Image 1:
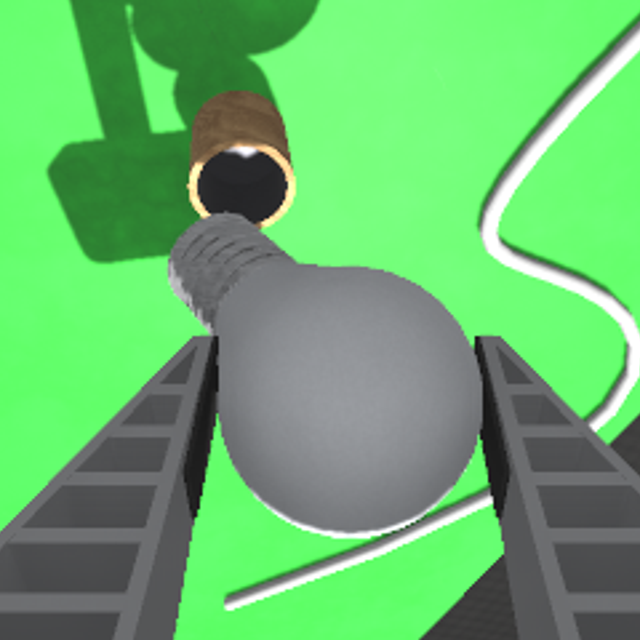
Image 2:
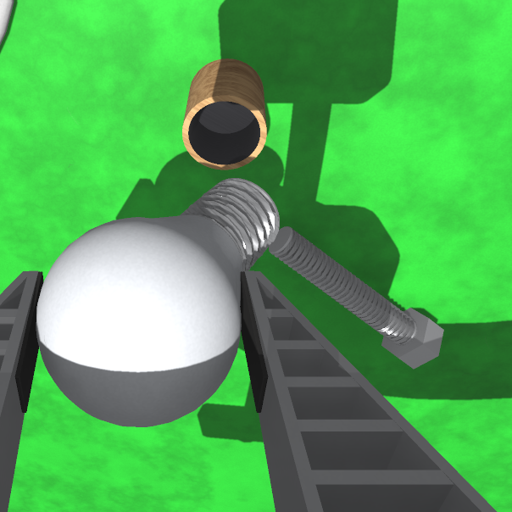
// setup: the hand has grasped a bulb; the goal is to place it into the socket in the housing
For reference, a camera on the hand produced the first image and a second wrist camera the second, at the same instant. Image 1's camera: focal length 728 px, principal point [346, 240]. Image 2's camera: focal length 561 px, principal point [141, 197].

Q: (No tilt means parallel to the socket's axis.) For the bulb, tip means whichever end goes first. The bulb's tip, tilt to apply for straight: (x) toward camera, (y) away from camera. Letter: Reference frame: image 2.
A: x
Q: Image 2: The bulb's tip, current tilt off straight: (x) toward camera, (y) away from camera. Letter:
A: y
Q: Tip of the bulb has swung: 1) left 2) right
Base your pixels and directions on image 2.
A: 2
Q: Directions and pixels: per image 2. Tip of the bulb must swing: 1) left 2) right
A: 1
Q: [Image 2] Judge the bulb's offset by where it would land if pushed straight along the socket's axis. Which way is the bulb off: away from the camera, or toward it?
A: away
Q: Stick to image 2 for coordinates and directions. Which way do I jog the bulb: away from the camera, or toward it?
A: toward
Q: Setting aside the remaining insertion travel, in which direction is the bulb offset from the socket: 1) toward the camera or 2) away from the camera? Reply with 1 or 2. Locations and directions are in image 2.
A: 2
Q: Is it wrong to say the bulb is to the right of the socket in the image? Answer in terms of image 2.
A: No
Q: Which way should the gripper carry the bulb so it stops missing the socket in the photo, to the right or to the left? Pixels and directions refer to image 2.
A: It should carry it to the left.
